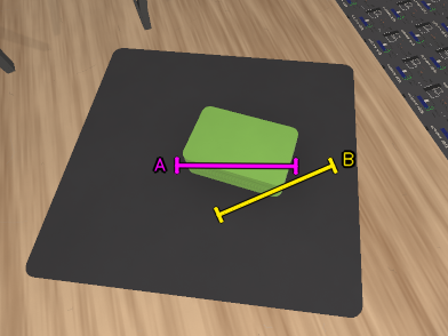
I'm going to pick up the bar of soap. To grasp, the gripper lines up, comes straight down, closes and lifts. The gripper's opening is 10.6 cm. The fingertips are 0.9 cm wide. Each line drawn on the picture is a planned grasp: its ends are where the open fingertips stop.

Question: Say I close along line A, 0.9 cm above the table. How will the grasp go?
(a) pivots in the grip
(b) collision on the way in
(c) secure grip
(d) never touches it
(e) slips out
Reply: c
